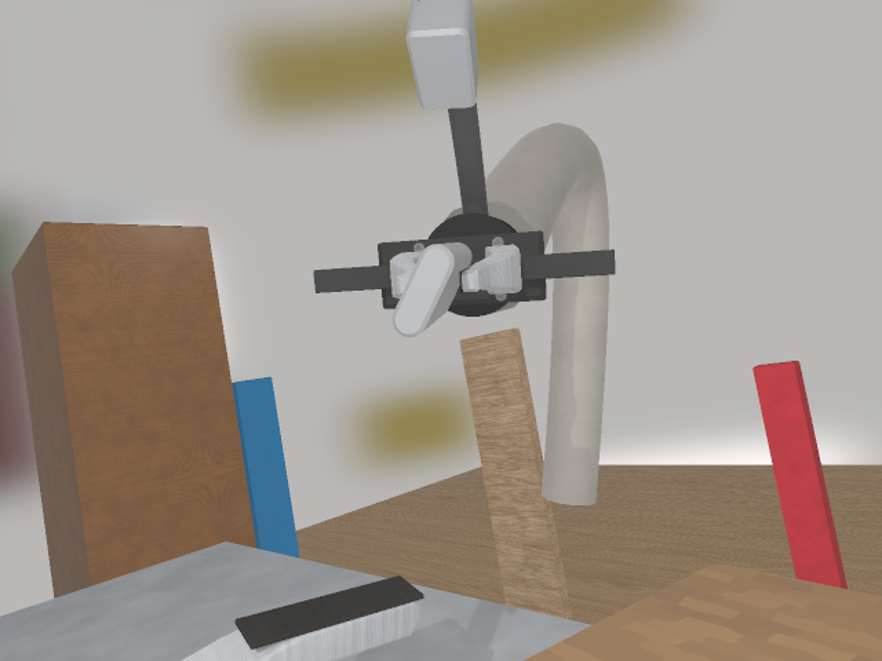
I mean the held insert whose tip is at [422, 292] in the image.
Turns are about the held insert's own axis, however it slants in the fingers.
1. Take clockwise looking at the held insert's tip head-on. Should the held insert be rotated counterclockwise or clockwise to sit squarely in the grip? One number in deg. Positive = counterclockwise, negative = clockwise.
+30
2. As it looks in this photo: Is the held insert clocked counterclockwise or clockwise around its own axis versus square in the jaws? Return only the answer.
Clockwise
